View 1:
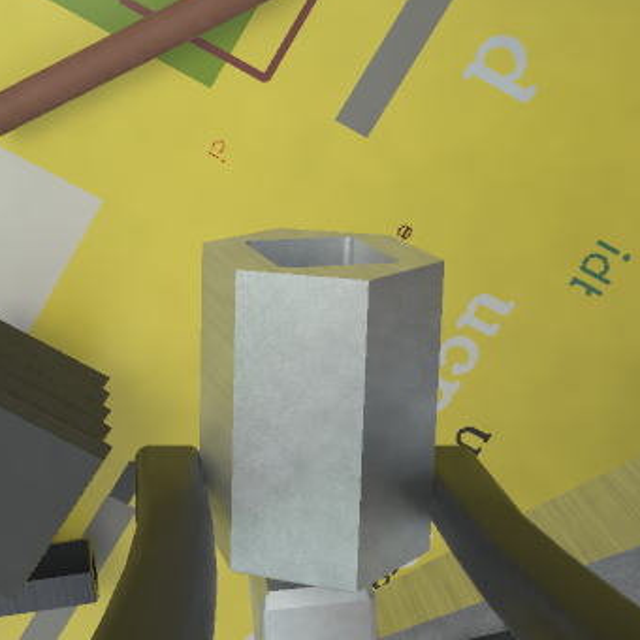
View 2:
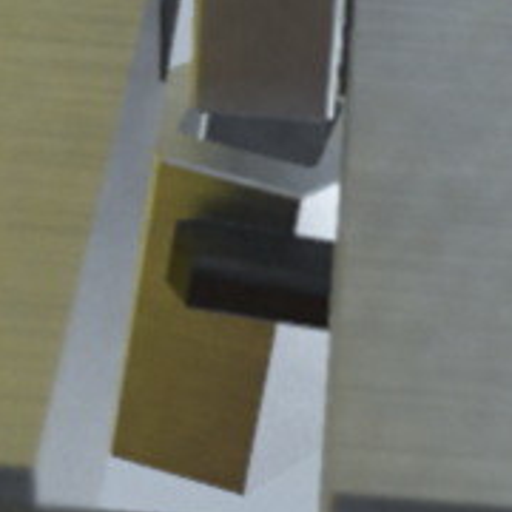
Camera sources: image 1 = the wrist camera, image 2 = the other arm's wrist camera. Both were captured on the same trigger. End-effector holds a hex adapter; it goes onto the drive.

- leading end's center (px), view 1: x=309, y=533
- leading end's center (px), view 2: x=262, y=116
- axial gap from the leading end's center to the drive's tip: 3.1 mm
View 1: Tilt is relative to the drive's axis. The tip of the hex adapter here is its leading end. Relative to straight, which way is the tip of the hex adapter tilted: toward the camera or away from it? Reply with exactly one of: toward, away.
toward
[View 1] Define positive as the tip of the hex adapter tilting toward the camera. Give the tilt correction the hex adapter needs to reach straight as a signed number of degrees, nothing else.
-7
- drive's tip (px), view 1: x=306, y=558
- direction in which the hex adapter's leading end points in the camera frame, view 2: [0.17, -0.92, -0.35]
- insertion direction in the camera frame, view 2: [0.06, -0.89, -0.46]
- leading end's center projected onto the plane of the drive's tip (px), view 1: x=311, y=558
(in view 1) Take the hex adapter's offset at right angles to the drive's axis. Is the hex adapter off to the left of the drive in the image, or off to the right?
It's off to the right.
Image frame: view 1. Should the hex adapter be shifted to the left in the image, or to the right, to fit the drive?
It should be shifted to the left.
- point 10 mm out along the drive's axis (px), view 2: x=259, y=171
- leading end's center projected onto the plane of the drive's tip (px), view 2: x=264, y=88
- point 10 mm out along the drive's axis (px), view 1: x=300, y=480
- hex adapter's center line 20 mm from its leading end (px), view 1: x=315, y=362
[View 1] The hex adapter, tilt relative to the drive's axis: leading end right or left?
left
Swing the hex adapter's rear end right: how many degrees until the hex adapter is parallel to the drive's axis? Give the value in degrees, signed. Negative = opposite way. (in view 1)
-6
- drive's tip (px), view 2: x=264, y=84
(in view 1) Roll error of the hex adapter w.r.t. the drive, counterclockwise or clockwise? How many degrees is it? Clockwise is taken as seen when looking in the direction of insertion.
11 degrees counterclockwise
